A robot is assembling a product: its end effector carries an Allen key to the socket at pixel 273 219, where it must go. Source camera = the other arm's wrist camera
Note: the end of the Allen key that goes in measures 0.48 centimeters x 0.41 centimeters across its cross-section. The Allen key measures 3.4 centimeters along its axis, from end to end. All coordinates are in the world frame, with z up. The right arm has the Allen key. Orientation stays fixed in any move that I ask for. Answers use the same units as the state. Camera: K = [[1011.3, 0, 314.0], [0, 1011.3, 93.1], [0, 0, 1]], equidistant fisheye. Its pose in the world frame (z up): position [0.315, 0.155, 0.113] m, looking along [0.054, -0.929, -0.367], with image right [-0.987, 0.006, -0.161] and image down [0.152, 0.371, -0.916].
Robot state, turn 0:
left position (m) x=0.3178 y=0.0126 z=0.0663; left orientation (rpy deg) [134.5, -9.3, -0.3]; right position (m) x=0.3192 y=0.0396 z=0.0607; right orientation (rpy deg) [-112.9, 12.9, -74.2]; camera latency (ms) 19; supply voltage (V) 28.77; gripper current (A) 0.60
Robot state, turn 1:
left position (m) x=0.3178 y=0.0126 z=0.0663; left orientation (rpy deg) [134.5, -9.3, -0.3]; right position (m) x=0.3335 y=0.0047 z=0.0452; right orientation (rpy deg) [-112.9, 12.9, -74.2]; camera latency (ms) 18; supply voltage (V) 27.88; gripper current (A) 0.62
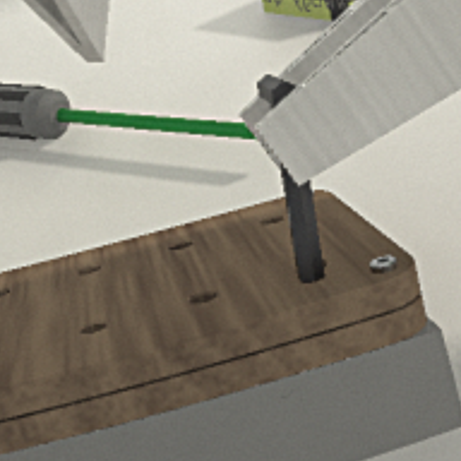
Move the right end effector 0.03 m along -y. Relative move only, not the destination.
x=0.0000 y=-0.0300 z=0.0000

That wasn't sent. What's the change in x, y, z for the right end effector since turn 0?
x=0.0143 y=-0.0349 z=-0.0155
